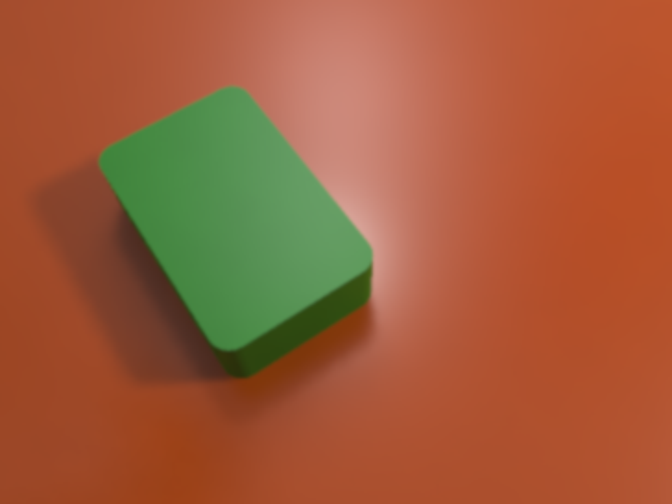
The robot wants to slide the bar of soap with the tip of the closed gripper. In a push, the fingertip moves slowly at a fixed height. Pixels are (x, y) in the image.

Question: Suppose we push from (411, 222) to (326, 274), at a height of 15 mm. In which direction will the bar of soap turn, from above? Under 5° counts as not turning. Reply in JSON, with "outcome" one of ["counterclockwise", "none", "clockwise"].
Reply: {"outcome": "clockwise"}
